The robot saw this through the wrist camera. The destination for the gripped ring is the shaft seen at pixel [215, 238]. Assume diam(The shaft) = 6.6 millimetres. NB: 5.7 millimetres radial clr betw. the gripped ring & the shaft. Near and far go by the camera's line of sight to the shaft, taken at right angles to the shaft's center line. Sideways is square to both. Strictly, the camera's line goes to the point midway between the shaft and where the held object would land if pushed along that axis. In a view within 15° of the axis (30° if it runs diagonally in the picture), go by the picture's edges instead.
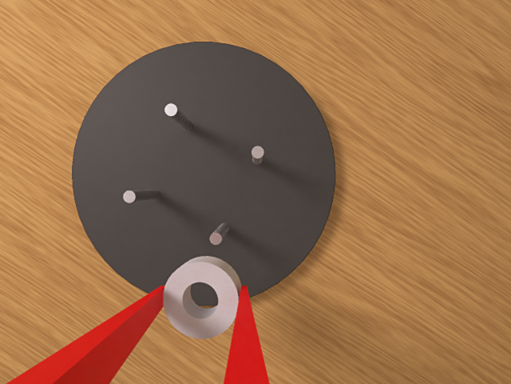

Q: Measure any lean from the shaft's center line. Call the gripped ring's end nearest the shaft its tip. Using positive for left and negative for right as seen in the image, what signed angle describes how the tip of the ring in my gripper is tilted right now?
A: -4.8°

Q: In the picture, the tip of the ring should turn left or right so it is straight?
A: left

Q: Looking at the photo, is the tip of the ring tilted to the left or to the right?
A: To the right.

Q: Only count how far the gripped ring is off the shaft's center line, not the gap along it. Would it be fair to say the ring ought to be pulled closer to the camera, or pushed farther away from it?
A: pulled

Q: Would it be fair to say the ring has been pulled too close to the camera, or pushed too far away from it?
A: pushed
